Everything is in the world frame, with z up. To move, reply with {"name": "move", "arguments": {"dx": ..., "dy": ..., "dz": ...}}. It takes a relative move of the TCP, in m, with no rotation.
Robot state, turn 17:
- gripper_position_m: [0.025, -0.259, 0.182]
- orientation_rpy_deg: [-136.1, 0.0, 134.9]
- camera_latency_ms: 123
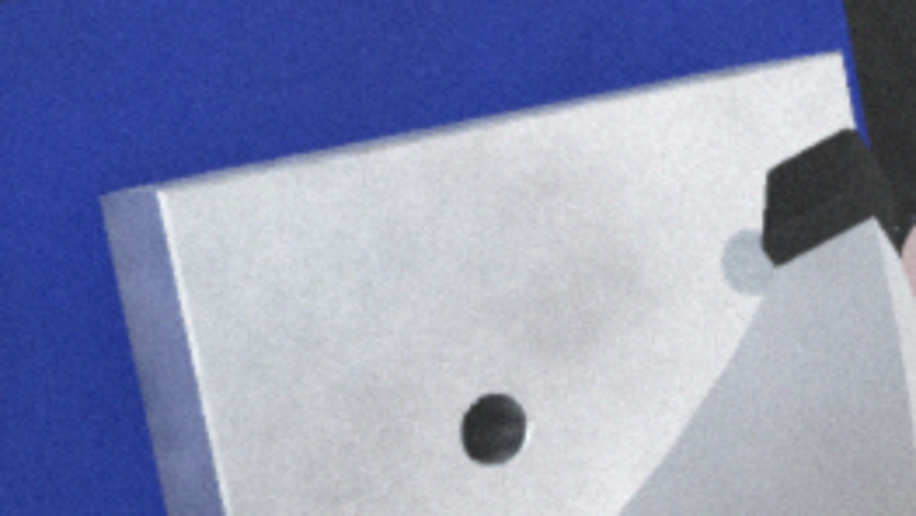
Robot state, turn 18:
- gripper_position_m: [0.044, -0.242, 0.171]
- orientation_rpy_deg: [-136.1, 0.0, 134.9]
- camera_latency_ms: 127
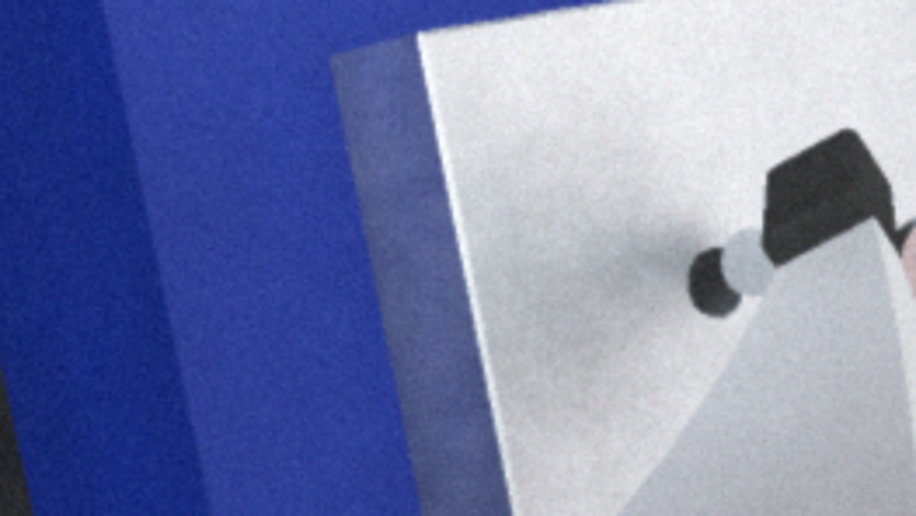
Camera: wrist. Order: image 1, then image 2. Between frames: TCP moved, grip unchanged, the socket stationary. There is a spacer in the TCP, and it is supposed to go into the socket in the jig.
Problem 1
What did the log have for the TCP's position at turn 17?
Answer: [0.025, -0.259, 0.182]
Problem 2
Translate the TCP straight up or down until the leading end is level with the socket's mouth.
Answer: {"name": "move", "arguments": {"dx": 0.000, "dy": 0.000, "dz": -0.005}}
